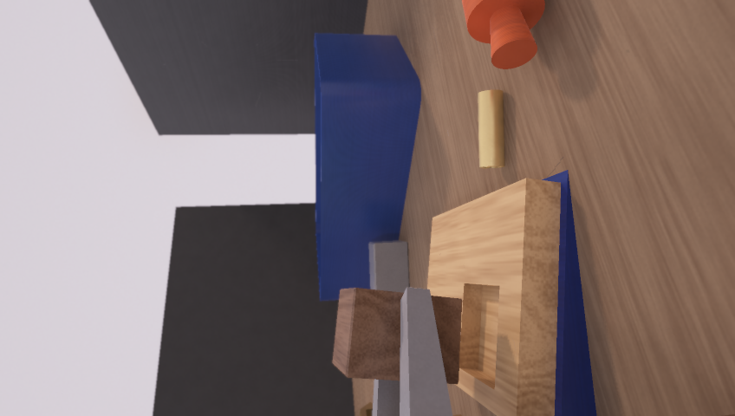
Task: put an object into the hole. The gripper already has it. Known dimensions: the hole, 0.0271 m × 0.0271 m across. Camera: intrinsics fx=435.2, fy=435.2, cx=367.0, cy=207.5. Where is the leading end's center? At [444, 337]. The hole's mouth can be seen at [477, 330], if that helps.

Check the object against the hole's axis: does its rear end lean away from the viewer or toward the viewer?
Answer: toward
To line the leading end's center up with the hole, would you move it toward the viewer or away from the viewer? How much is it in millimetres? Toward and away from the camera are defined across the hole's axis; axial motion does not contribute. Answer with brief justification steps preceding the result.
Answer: Leading end at [444, 337], hole at [477, 330]
Gap along the axis ≈ 10.8 mm
Pushed straight in, it lands at [480, 340]
Its miss has a component of 2.8 px toward the viewer
Scale that way ≈ 1.34 px/mm
Offset = 2.8 / 1.34 = 2.1 mm
Answer: 2.1 mm away
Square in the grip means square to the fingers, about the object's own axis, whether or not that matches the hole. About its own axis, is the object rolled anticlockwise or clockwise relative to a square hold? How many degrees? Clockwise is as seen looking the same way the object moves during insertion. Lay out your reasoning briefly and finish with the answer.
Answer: Across its leading end, its midline runs from [442, 375] to [446, 300]
Square in the fingers, that would run from [450, 373] to [439, 304]
So it's rolled about 28° clockwise
Answer: 28° clockwise
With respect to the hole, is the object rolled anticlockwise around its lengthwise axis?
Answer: yes
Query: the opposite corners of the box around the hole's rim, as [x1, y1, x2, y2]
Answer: [458, 283, 499, 389]
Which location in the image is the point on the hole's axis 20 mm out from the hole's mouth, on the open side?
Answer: [412, 324]
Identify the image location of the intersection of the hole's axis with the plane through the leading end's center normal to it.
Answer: [442, 327]
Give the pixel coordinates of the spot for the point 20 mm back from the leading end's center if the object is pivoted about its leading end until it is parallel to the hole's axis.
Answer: [376, 331]
